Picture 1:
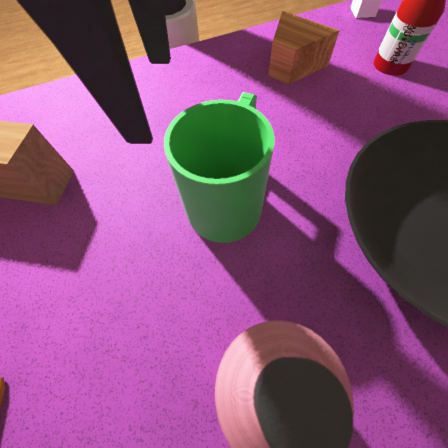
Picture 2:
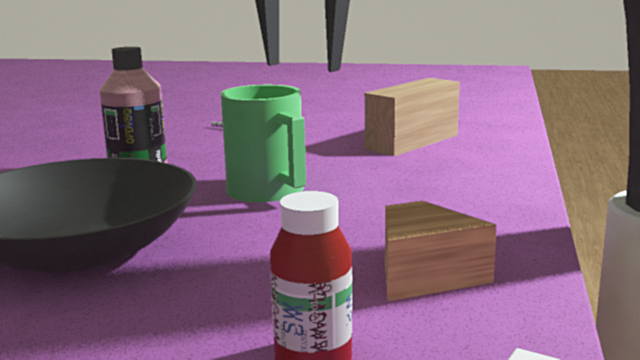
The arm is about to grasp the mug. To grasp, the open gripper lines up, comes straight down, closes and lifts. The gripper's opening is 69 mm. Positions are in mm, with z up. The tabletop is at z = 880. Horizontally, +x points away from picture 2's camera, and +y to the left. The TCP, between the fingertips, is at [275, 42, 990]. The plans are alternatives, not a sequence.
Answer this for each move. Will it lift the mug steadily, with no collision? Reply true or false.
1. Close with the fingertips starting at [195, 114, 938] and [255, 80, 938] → true
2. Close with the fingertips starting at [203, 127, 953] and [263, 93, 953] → true
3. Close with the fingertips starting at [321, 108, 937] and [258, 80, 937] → true
